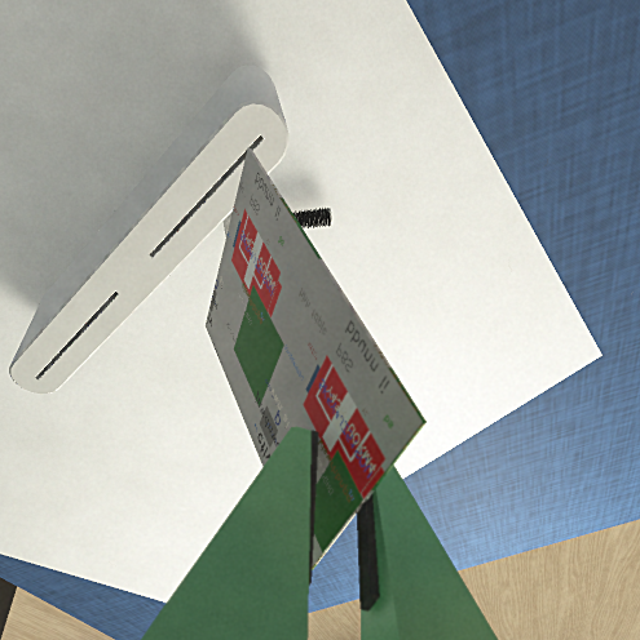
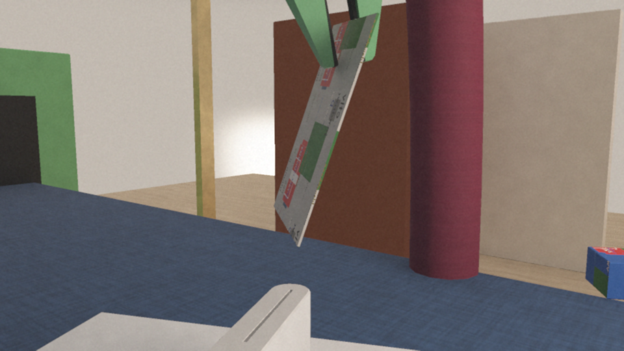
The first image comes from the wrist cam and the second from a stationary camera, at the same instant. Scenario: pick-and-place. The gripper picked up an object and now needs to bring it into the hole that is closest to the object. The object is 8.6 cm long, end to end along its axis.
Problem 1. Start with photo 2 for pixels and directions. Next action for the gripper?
Swing the object's tail end 18.5° to the left, pivoting on its tip. Roll it 30.0° clockwise, as seen from its tail end. Shift the object 6 mm to the left and 4 mm toward the viewer. Then guide it straight in.
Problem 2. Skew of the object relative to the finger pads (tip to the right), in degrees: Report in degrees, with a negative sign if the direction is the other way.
-28.5
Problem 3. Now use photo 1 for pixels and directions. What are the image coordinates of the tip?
[224, 248]
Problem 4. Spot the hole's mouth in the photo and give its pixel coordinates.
[202, 200]
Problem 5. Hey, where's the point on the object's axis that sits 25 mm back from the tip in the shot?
[253, 307]
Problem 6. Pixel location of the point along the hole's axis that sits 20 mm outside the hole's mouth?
[200, 226]
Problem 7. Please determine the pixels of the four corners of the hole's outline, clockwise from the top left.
[258, 137], [261, 141], [154, 255], [150, 253]
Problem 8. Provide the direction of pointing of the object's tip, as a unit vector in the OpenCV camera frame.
[-0.40, -0.78, 0.48]
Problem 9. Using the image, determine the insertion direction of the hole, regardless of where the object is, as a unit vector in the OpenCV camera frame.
[-0.15, -0.72, 0.68]
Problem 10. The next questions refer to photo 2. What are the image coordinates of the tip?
[284, 224]
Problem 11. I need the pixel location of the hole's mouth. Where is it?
[271, 312]
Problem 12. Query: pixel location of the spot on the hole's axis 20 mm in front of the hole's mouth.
[270, 265]
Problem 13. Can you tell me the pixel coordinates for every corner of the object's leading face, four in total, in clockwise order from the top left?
[273, 207], [275, 207], [298, 246], [296, 245]
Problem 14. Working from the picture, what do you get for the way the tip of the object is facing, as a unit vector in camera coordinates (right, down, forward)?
[-0.32, 0.94, 0.13]
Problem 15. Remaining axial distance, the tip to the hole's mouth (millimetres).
36 mm
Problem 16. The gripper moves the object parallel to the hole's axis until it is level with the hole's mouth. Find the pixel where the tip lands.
[285, 308]
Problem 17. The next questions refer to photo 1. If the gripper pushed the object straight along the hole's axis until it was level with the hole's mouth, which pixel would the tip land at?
[224, 198]
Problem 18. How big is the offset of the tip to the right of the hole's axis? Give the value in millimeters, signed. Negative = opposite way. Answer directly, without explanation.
7
